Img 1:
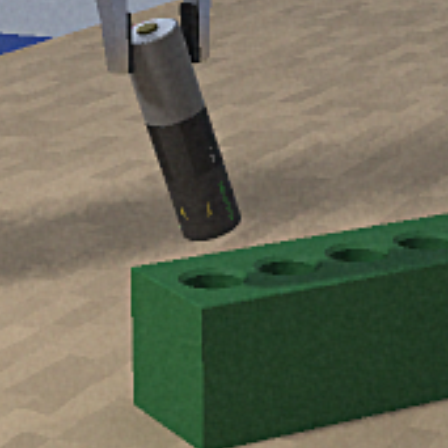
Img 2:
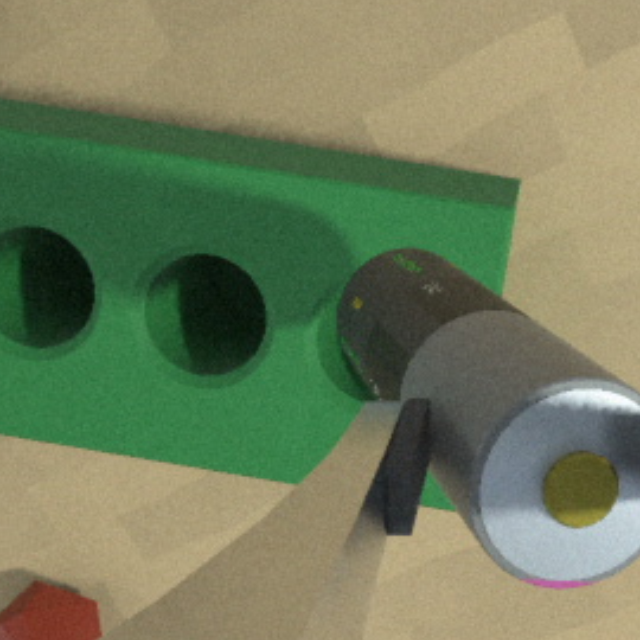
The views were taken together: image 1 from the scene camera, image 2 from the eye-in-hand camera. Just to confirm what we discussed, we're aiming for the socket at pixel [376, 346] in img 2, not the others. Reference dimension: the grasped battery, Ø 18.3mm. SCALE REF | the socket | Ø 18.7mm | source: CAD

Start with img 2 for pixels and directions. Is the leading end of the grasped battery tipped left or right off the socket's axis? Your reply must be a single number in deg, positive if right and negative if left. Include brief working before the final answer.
Leading end at (405, 317)
50 mm back along its center line: (521, 431)
If it were straight, that would be at (342, 425)
The difference has a component of 175.9 px right
At about 10.85 px/mm, that's 175.9 / 10.85 = 16.2 mm
Its back end leans asin(16.2 / 50) = 19° that way, so its leading end points left
So: -19

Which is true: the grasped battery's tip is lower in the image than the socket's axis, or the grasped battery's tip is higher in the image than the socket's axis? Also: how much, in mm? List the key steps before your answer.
Leading end at (405, 317), socket at (376, 346)
Gap along the axis ≈ 19.5 mm
Pushed straight in, it lands at (420, 290)
Its miss has a component of 56.6 px up in the image
Scale that way ≈ 6.7 px/mm
Offset = 56.6 / 6.7 = 8.4 mm
So: Higher, 8.4 mm

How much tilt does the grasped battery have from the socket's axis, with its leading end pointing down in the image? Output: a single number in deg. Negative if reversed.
-1

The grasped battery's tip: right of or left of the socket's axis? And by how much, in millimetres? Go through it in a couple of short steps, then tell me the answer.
Leading end at (405, 317), socket at (376, 346)
Gap along the axis ≈ 19.5 mm
Pushed straight in, it lands at (420, 290)
Its miss has a component of 44.1 px right
Scale that way ≈ 6.78 px/mm
Offset = 44.1 / 6.78 = 6.5 mm
So: Right, 6.5 mm

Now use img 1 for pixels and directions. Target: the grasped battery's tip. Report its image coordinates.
(212, 226)

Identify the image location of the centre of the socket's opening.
(213, 278)

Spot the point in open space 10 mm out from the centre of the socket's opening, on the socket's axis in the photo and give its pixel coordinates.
(213, 246)

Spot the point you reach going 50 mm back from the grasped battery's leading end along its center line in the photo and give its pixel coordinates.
(163, 77)

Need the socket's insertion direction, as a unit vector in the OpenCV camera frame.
[0.01, 0.97, 0.23]

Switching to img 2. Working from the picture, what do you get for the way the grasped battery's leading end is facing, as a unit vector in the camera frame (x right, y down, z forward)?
[-0.24, -0.28, 0.93]

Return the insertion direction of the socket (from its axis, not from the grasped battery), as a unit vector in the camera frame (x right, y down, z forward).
[0.09, -0.26, 0.96]

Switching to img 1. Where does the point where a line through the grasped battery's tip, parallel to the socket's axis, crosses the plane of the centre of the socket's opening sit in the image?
(213, 288)

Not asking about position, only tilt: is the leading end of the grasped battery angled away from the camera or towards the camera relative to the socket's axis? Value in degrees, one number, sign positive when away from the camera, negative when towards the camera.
11

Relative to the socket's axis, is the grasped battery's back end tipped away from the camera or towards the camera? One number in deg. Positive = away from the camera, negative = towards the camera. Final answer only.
-11
